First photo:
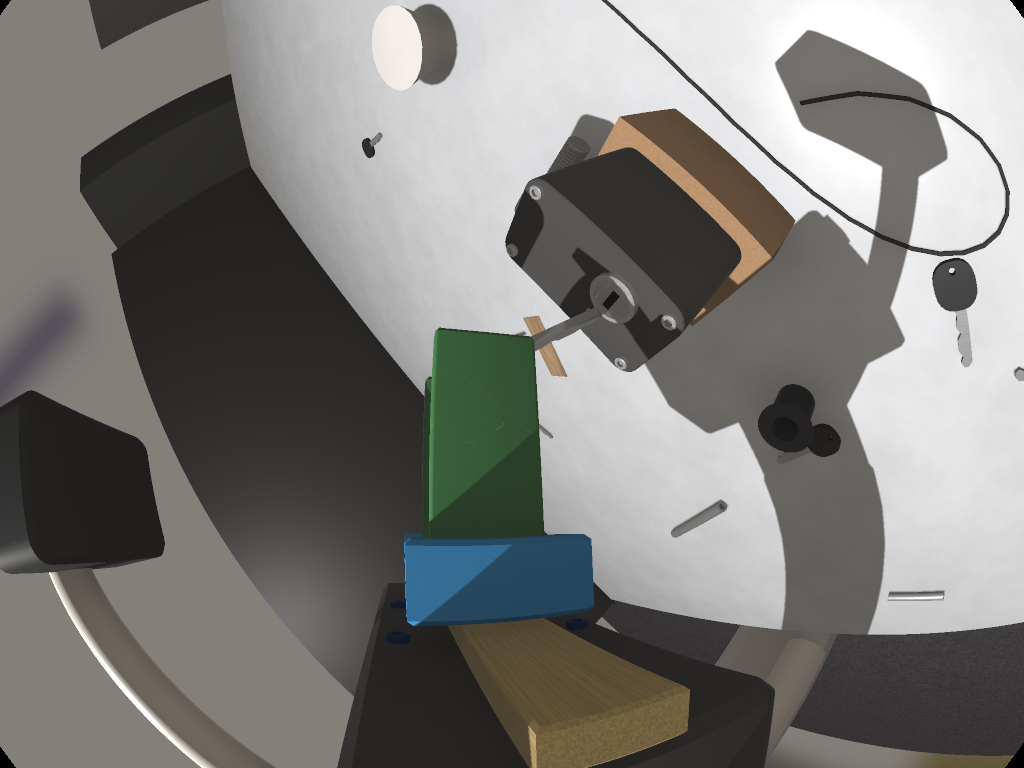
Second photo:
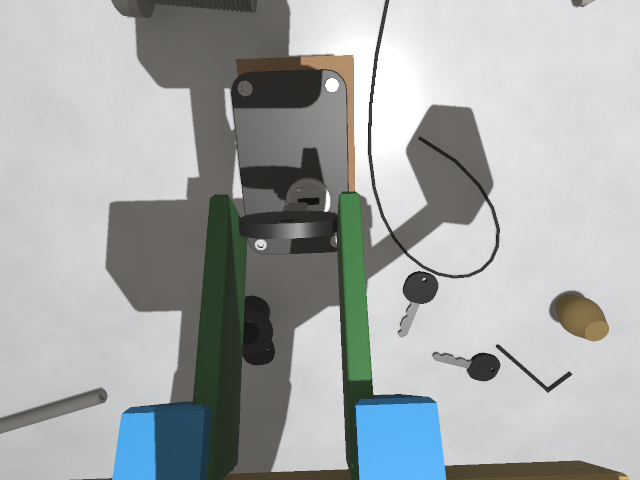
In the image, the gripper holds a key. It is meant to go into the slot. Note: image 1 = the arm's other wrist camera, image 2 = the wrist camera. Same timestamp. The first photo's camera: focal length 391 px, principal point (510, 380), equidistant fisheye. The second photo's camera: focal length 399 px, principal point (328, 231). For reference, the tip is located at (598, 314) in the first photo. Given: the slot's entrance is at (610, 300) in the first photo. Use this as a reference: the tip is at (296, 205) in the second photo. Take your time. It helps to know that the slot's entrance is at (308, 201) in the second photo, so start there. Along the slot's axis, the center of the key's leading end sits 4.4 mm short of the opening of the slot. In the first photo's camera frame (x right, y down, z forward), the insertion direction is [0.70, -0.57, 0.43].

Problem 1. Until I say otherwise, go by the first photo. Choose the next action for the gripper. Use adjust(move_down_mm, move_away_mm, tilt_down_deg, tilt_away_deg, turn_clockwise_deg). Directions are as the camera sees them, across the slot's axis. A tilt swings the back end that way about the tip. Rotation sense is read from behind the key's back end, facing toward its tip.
adjust(-0.8, -4.3, 11, -1, -1)

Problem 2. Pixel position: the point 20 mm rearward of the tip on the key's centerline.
(551, 335)

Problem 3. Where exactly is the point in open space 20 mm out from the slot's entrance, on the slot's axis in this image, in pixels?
(573, 330)

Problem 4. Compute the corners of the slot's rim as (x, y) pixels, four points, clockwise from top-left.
(613, 290), (620, 296), (607, 310), (602, 304)

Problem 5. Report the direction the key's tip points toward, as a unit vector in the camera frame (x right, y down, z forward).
[0.81, -0.41, 0.42]

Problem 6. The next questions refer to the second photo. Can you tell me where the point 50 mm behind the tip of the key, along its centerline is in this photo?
(288, 225)

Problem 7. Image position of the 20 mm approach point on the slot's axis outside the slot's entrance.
(307, 217)

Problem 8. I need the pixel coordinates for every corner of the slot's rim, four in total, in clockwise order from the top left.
(297, 198), (319, 197), (319, 204), (297, 205)

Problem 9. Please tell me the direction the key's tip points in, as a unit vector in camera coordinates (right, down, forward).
[-0.03, -0.16, 0.99]

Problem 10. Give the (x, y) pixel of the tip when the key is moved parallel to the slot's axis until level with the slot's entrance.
(297, 202)

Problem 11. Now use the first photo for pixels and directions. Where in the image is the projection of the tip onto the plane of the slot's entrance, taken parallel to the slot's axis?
(605, 307)

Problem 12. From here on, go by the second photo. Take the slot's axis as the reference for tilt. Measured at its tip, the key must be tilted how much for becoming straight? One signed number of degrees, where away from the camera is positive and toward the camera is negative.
-11°

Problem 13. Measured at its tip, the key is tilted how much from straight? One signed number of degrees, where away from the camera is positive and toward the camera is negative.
+11°
